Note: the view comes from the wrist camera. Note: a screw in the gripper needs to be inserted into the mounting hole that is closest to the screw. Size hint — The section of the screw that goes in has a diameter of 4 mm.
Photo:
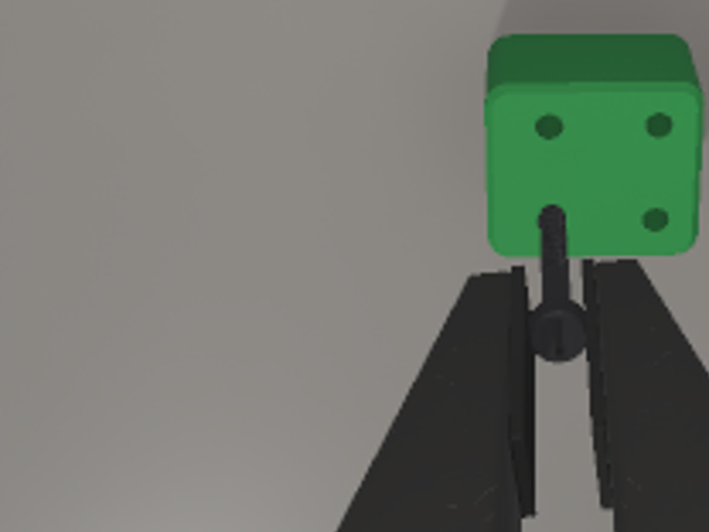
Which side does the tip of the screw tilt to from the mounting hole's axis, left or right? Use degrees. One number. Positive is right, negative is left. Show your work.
Tip at (552, 215)
30 mm back along its center line: (558, 326)
If it were straight, that would be at (557, 337)
The difference has a component of 1.6 px right
At about 7.83 px/mm, that's 1.6 / 7.83 = 0.2 mm
Its tail end leans asin(0.2 / 30) = 0° that way
Final answer: 0
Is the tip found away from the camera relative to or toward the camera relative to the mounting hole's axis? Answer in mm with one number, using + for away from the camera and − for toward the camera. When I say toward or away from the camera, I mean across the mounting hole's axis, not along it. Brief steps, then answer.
Tip at (552, 215), mounting hole at (549, 126)
Gap along the axis ≈ 29.6 mm
Pushed straight in, it lands at (548, 125)
Its miss has a component of 1.8 px toward the camera
Scale that way ≈ 5.24 px/mm
Offset = 1.8 / 5.24 = 0.3 mm
Final answer: -0.3
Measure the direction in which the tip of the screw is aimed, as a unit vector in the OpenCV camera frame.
[-0.05, -0.36, 0.93]
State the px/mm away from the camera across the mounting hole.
5.2
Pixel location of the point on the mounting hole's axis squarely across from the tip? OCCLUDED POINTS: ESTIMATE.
(553, 217)
